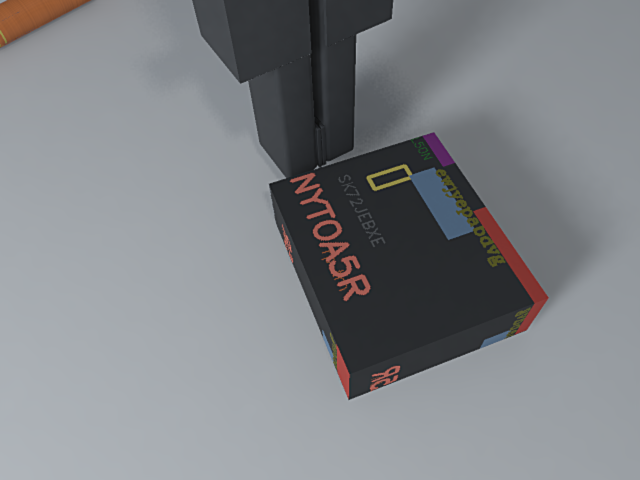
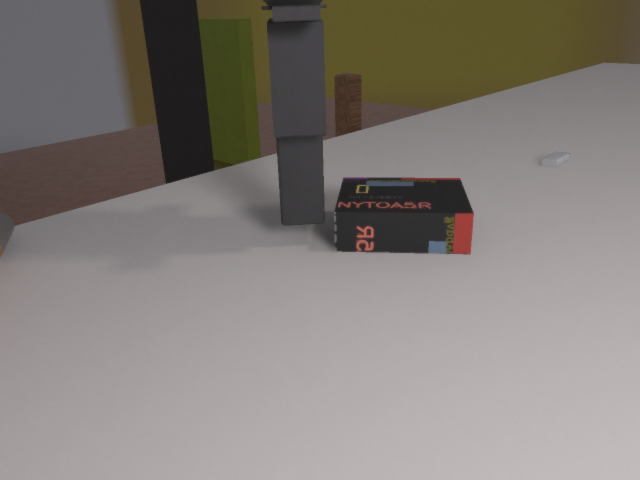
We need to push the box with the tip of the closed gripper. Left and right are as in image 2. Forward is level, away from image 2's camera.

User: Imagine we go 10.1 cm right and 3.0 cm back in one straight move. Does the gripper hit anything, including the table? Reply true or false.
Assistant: true
